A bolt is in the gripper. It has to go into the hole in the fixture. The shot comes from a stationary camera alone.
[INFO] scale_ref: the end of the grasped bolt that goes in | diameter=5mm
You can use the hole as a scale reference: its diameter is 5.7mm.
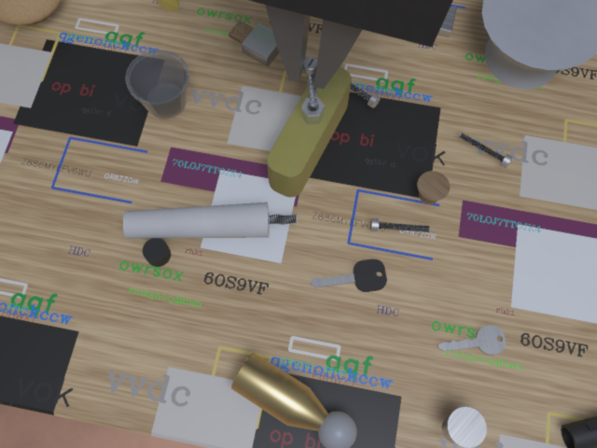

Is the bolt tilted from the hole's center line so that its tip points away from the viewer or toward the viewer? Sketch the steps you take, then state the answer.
Tip at (313, 104)
30 mm back along its center line: (311, 73)
If it were straight, that would be at (315, 78)
The difference has a component of 5.1 px away from the viewer
At about 1.42 px/mm, that's 5.1 / 1.42 = 3.6 mm
Its tail end leans asin(3.6 / 30) = 7° that way, so its tip points toward the viewer
So: Toward
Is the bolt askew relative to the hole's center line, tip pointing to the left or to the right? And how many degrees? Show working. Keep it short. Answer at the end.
Tip at (313, 104)
30 mm back along its center line: (311, 73)
If it were straight, that would be at (315, 78)
The difference has a component of 4.3 px to the left
At about 1.65 px/mm, that's 4.3 / 1.65 = 2.6 mm
Its tail end leans asin(2.6 / 30) = 5° that way, so its tip points to the right
So: Right, 5°
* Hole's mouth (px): (312, 106)
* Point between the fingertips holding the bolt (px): (309, 75)
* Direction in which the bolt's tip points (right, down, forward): [0.07, 0.46, 0.89]
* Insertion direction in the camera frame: [-0.01, 0.34, 0.94]
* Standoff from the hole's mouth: 0.5 mm
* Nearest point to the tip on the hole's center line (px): (313, 106)
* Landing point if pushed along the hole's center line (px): (313, 104)
